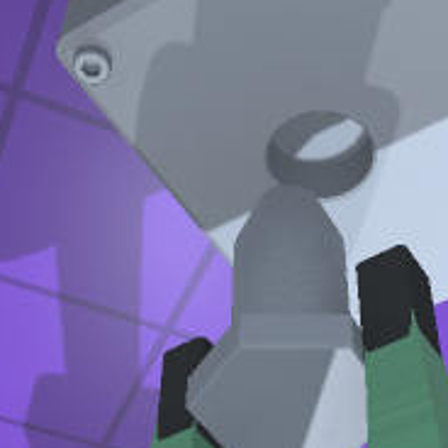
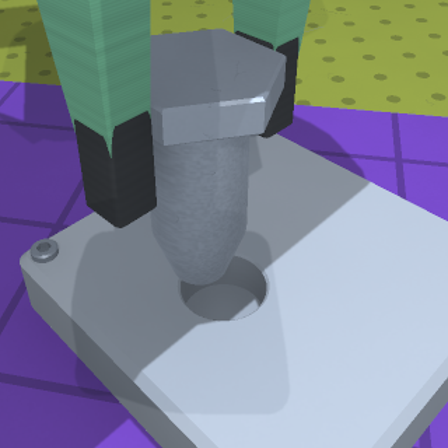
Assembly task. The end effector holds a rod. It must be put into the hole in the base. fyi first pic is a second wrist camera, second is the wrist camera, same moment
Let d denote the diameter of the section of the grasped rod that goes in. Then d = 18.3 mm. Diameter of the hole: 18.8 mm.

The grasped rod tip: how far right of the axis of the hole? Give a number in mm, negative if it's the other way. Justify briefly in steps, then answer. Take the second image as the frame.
Tip at (199, 264), hole at (223, 283)
Gap along the axis ≈ 10.4 mm
Pushed straight in, it lands at (201, 299)
Its miss has a component of 22.5 px left
Scale that way ≈ 4.67 px/mm
Offset = 22.5 / 4.67 = 4.8 mm
So: -4.8
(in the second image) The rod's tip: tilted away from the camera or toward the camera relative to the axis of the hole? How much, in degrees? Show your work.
If it were straight, the rod would be seen about 44° from end-on
It's seen about 45° from end-on
Its rear end leans 45 - 44 = 1° away from the camera, so its tip points toward the camera
So: 1 degree toward
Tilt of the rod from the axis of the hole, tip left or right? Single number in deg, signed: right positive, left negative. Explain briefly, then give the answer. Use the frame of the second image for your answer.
Tip at (199, 264)
30 mm back along its center line: (197, 141)
If it were straight, that would be at (194, 143)
The difference has a component of 2.5 px right
At about 5.74 px/mm, that's 2.5 / 5.74 = 0.4 mm
Its rear end leans asin(0.4 / 30) = 1° that way, so its tip points left
So: -1
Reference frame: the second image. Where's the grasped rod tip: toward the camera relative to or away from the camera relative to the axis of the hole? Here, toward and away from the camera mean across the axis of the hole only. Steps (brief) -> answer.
The second image: tip at (199, 264), hole at (223, 283)
The first image: tip at (288, 209), hole at (320, 158)
Let g be the gap along the axis, d the offset away from the second image's camera, and s the offset to the right in the second image
s ≈ -4.8 mm
In the second image it looks 3.8 mm out along the axis: 0.67 g + 0.74 d + 0.02 s = 3.8
In the first image it looks 8.3 mm out along the axis: 0.6 g - 0.77 d + 0.22 s = 8.3
Solving: g = 10.3 mm, d = -4.1 mm
So: toward
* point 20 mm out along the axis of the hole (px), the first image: (322, 234)
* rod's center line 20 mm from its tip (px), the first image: (290, 290)
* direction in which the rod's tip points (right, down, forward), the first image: [0.00, -0.72, 0.69]
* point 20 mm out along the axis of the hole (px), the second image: (222, 214)
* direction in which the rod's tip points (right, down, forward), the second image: [0.02, 0.83, 0.56]
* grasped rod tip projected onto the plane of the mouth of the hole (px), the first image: (288, 172)
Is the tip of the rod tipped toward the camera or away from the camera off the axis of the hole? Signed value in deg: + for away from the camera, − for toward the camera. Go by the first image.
+1
